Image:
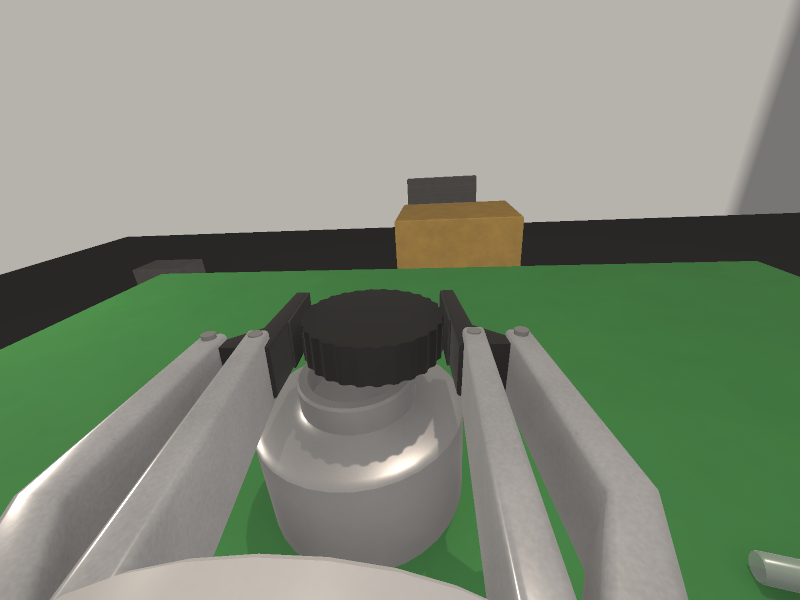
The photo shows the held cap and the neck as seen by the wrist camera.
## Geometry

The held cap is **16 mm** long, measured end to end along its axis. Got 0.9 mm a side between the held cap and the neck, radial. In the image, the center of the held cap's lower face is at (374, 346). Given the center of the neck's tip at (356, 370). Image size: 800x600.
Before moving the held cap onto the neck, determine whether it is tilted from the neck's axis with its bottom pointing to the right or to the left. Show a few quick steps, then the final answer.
Bottom at (374, 346)
10 mm back along its center line: (373, 325)
If it were straight, that would be at (372, 325)
The difference has a component of 1.1 px to the right
At about 2.42 px/mm, that's 1.1 / 2.42 = 0.5 mm
Its top leans asin(0.5 / 10) = 3° that way, so its bottom points to the left
So: left

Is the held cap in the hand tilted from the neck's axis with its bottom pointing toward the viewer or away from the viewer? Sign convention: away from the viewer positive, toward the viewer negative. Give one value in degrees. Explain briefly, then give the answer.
If it were straight, the held cap would be seen about 59° from end-on
It's seen about 61° from end-on
Its top leans 61 - 59 = 2° away from the viewer, so its bottom points toward the viewer
So: -2

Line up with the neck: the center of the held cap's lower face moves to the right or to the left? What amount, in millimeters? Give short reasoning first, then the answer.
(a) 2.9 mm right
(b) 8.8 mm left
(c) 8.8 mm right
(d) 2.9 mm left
Bottom at (374, 346), neck at (356, 370)
Gap along the axis ≈ 9.4 mm
Pushed straight on, it lands at (376, 365)
Its miss has a component of 20.4 px to the right
Scale that way ≈ 2.33 px/mm
Offset = 20.4 / 2.33 = 8.8 mm
So: b

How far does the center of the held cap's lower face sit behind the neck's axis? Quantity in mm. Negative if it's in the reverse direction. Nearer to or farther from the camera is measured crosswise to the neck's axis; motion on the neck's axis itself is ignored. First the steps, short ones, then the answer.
Bottom at (374, 346), neck at (356, 370)
Gap along the axis ≈ 9.4 mm
Pushed straight on, it lands at (376, 365)
Its miss has a component of 2.0 px away from the viewer
Scale that way ≈ 1.31 px/mm
Offset = 2.0 / 1.31 = 1.5 mm
So: 1.5
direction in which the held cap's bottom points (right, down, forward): [0.02, 0.93, 0.37]
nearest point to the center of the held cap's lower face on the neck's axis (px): (353, 351)
